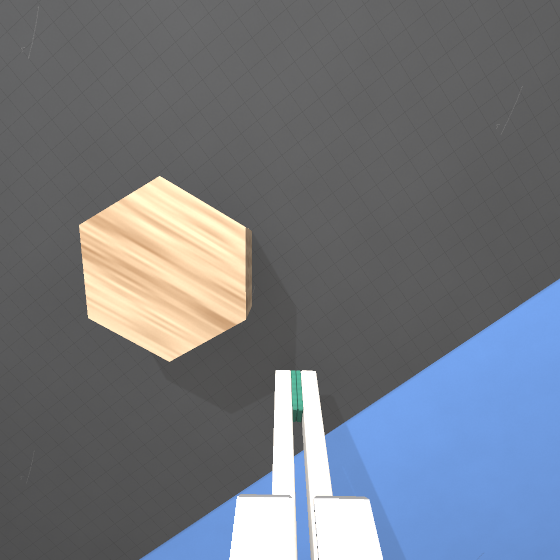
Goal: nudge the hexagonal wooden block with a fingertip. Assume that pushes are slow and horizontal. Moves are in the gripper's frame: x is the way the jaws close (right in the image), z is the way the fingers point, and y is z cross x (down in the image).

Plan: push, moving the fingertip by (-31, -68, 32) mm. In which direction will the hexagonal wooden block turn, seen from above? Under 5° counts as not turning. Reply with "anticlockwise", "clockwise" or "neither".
anticlockwise
